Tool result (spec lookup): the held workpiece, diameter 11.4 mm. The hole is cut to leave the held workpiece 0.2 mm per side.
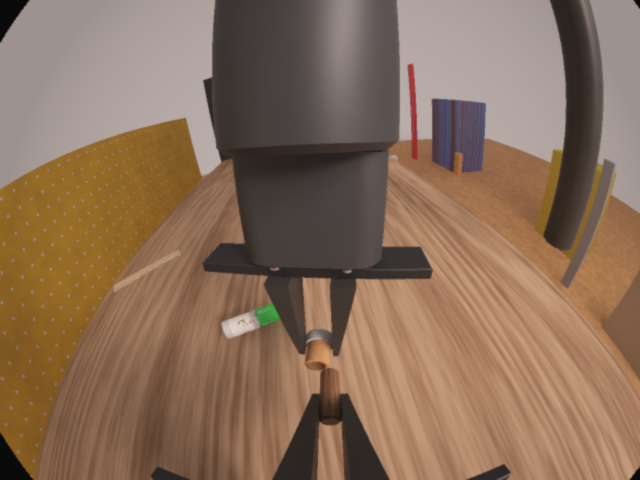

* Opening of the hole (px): (316, 366)
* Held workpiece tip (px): (329, 372)
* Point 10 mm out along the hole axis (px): (315, 379)
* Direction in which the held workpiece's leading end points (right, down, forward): [-0.01, -0.35, 0.94]
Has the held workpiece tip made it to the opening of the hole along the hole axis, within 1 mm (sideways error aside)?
No
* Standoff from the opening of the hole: 8.0 mm
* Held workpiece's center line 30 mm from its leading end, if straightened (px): (326, 419)
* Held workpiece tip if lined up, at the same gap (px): (315, 376)
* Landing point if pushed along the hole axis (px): (330, 361)
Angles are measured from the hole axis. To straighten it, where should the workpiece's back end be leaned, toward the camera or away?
It should be leaned away from the camera.
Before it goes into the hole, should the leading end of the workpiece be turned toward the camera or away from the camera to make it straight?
toward
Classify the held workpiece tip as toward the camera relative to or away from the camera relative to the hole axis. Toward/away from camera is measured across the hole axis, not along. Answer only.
Toward
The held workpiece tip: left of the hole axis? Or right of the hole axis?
Right
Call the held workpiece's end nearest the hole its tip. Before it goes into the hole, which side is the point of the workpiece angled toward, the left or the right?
It's angled toward the left.
